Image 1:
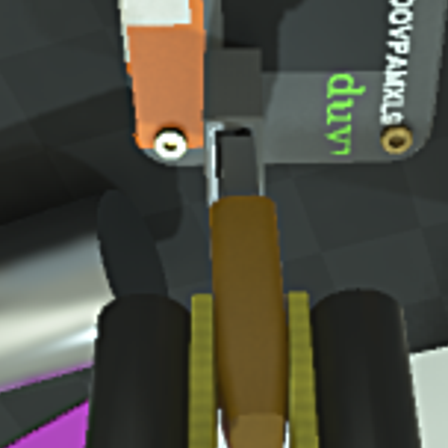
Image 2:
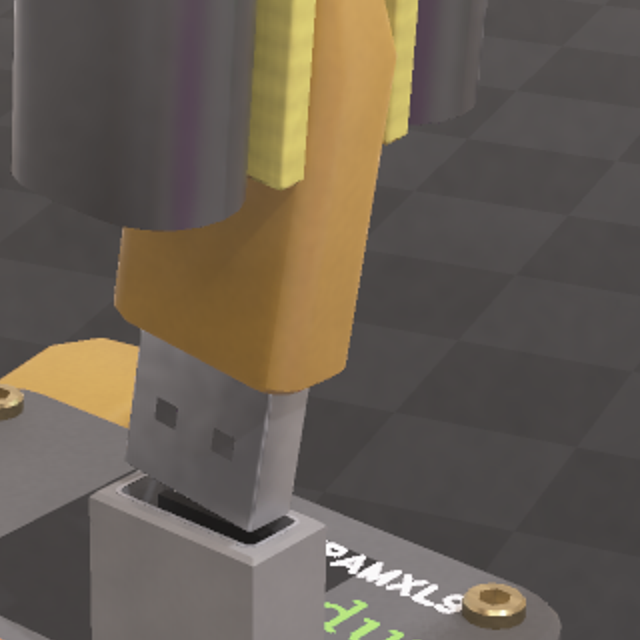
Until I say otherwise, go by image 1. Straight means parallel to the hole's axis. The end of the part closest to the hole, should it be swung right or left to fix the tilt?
It should be swung right.
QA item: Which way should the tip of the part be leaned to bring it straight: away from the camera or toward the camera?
The tip should be leaned 7° away from the camera.
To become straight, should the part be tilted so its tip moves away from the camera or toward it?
It should be tilted so its tip moves away from the camera.
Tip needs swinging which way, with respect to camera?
Away from the camera.
